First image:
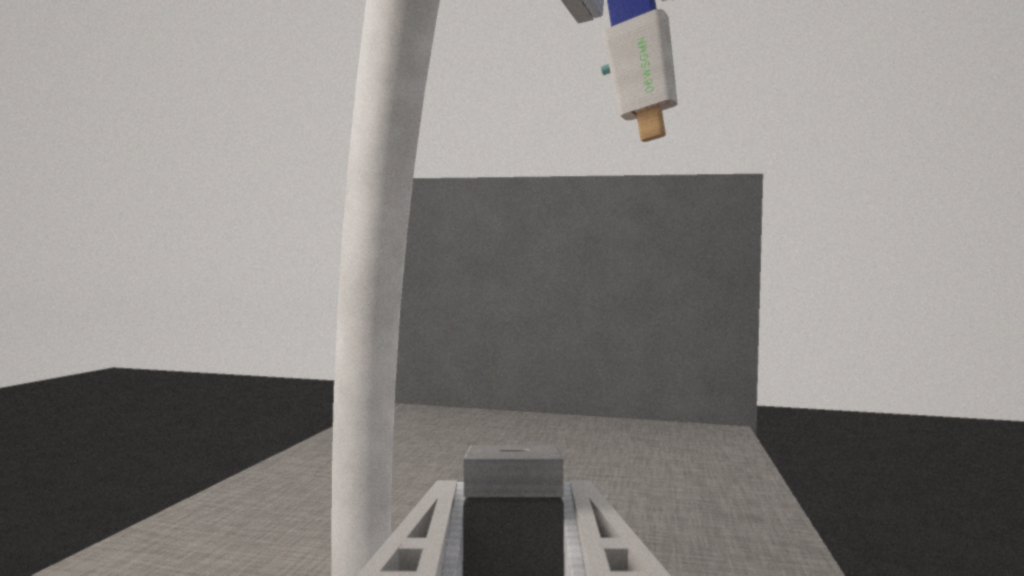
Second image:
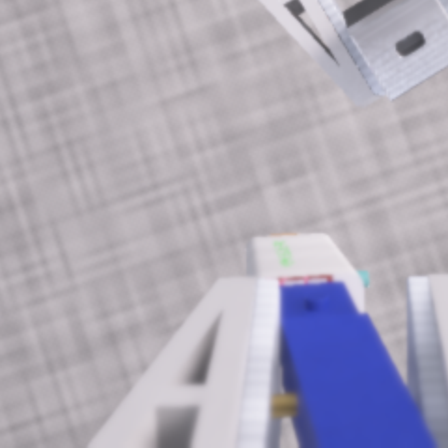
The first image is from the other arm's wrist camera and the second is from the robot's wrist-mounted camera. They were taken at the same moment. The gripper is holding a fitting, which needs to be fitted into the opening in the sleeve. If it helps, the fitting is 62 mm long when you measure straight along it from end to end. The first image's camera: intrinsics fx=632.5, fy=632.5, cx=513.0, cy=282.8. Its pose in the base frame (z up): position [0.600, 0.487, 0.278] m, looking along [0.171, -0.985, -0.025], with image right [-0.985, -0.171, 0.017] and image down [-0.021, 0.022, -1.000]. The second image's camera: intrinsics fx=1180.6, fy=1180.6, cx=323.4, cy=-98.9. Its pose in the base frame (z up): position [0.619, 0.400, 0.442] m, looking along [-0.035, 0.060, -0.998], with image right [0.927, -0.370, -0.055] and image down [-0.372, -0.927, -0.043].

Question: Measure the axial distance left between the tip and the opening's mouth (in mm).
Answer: 53.6

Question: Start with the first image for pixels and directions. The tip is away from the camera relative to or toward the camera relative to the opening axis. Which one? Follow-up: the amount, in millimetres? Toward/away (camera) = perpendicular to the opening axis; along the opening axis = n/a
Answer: 3.2 mm away

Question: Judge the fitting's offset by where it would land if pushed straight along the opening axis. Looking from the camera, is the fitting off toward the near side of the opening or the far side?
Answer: Far side

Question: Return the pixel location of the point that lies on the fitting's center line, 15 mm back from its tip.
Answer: x=640, y=57

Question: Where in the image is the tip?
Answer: x=653, y=138

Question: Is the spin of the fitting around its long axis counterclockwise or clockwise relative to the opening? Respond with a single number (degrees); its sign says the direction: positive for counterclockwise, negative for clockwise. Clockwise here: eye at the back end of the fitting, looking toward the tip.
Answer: -31

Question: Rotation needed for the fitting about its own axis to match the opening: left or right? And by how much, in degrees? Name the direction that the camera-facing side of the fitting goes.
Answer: 31° right

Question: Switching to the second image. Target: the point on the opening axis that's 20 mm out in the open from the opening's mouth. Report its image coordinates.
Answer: x=425, y=70

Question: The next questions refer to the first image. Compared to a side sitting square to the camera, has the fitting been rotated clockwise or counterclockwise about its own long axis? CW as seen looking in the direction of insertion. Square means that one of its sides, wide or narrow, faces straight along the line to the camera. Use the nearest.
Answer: Clockwise

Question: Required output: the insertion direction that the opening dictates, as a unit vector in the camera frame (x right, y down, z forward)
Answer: [0.00, 0.99, -0.12]

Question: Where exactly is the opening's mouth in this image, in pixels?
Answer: x=513, y=450

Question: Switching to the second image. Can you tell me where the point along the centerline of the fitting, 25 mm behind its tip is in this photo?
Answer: x=312, y=315

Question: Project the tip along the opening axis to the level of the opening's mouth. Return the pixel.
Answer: x=283, y=125

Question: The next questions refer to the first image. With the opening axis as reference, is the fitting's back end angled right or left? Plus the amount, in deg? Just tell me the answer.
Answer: 7° left

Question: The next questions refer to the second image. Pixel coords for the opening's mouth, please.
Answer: x=410, y=44

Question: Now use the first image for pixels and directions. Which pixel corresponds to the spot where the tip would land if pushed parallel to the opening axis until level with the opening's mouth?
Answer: x=661, y=449

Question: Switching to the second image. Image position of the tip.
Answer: x=283, y=242

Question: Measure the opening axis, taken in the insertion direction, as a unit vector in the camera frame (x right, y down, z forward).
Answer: [-0.04, -0.07, 1.00]

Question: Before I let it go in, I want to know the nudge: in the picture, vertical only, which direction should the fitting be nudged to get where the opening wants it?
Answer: Up

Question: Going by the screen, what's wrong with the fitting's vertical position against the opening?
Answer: It's low
